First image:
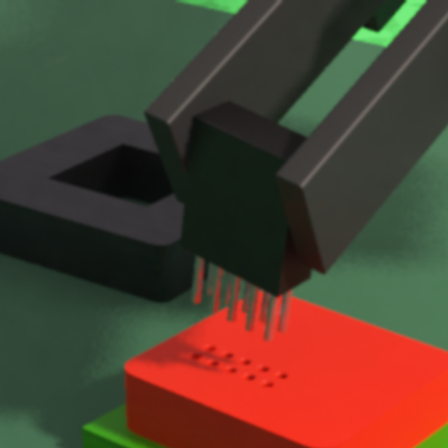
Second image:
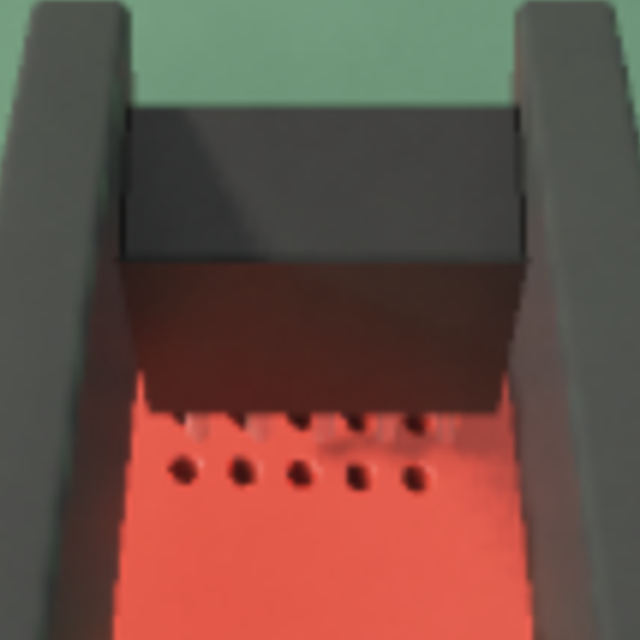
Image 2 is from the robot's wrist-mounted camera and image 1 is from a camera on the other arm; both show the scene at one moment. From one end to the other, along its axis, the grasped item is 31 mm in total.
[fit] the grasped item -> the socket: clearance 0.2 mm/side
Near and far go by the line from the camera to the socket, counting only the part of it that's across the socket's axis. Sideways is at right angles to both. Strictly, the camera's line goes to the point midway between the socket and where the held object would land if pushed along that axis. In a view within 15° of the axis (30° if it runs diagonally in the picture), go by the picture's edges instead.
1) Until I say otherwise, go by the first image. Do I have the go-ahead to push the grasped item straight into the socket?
No. Tilt the grasped item's top 5 deg left and 6 deg away from the camera, pivoting on its bottom. Then slide it straight in.
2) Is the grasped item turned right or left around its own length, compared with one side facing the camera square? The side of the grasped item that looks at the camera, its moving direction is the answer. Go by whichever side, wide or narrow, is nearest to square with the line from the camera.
left
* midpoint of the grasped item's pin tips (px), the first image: (238, 315)
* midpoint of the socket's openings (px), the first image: (238, 365)
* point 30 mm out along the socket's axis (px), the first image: (240, 183)
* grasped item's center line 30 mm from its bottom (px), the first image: (260, 136)
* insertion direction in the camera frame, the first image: [-0.05, 0.87, 0.50]
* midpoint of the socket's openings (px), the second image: (302, 444)
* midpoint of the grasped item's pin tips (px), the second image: (322, 400)
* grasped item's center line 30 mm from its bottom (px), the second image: (322, 188)
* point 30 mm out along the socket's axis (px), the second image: (383, 273)
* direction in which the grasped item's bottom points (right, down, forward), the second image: [0.00, 0.53, 0.85]
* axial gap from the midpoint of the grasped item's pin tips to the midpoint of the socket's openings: 8.7 mm
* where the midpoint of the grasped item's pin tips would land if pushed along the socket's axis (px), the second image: (302, 442)
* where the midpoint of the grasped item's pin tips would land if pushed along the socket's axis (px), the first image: (237, 365)
